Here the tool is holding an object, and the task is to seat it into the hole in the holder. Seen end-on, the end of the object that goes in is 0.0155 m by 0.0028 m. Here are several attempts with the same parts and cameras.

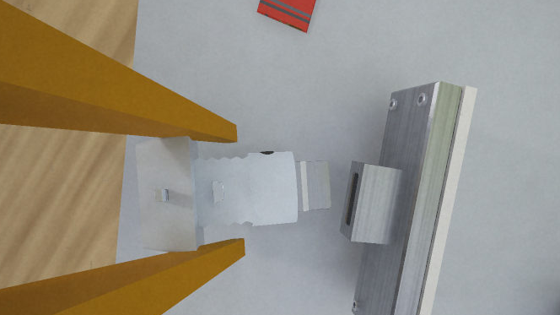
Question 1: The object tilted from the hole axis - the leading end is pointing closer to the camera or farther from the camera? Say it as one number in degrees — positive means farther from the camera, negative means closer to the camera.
-1.9

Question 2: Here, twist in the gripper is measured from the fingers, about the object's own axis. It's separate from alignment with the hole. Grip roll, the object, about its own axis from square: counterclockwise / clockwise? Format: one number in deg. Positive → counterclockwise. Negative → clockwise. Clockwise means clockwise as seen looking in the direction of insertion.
0.0

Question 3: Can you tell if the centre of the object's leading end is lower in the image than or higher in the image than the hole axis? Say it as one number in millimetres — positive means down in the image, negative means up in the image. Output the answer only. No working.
-3.8

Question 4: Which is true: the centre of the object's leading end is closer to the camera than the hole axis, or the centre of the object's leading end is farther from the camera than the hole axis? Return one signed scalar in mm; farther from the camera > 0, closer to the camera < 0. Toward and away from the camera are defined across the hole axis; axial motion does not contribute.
2.8

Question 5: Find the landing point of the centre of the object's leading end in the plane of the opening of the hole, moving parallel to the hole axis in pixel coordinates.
(349, 187)

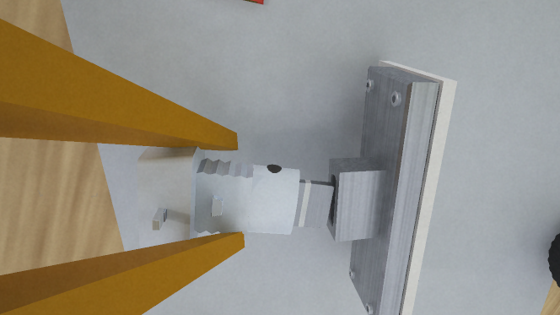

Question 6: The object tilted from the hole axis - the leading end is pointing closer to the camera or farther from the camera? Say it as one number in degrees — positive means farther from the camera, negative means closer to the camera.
-0.9

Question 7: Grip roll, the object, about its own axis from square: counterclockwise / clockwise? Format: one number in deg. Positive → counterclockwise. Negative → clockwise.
-25.9

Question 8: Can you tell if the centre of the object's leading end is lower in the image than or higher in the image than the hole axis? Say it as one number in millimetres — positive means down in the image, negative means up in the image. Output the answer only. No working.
1.6

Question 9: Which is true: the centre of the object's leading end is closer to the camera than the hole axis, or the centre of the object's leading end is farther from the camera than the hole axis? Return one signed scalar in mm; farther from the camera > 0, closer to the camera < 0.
-0.4

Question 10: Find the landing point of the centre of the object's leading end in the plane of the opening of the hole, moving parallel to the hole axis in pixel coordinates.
(332, 205)
